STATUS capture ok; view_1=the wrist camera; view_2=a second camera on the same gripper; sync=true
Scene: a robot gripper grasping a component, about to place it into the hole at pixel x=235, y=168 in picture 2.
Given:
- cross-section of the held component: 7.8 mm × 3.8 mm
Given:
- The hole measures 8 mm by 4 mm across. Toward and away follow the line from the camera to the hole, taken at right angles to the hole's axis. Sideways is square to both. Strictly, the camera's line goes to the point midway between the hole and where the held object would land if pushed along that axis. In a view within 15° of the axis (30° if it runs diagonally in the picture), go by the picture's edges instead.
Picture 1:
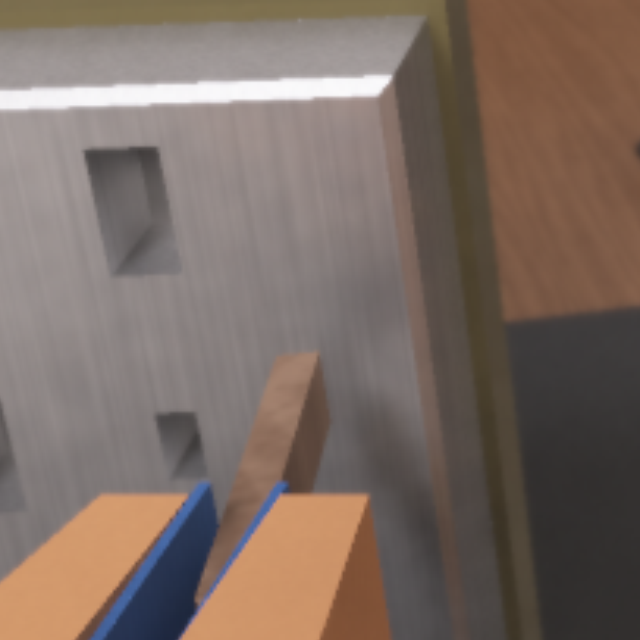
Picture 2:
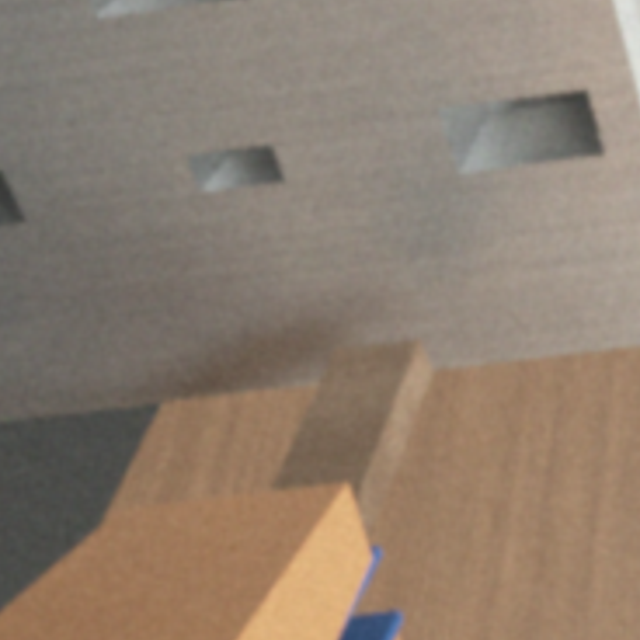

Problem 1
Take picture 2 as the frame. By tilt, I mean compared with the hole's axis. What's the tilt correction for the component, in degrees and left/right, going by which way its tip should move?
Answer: 4° right
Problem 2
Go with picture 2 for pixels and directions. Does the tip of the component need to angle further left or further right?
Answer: Further right
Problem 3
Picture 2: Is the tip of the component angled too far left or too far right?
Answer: Too far left
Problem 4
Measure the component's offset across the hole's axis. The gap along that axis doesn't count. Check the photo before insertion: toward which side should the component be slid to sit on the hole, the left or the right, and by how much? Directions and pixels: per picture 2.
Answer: The left, 19.6 mm
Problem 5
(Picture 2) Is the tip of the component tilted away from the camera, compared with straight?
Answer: No
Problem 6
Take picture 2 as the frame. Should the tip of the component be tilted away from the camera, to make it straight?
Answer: Yes
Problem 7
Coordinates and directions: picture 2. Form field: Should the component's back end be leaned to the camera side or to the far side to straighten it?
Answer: The back end should be leaned 4° to the camera side.
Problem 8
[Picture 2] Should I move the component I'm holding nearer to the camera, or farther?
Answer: I should move it nearer.
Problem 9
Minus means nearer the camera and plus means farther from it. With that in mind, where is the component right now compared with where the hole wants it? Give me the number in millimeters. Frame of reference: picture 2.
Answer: +3.6 mm
